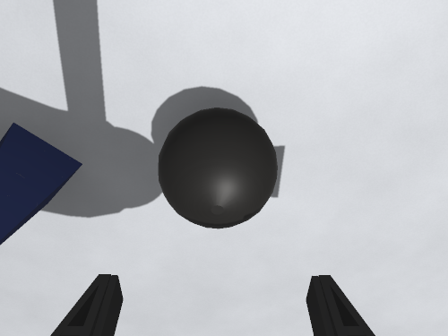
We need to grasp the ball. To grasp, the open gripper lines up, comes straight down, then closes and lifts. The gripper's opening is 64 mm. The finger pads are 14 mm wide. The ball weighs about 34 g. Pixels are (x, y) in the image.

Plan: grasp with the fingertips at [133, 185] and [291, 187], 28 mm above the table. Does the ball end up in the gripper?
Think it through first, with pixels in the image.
Way in: clear.
The fingers overlap it by 20 mm from their tips.
Width at the pads: 46 mm
Once gripped, the pads press on it about 10° from head-on.
Weight: about 34 g
Center of mass: [217, 166], 7 mm horizontally from the middle of where it's gripped
The pads can hold that.
Answer: Yes
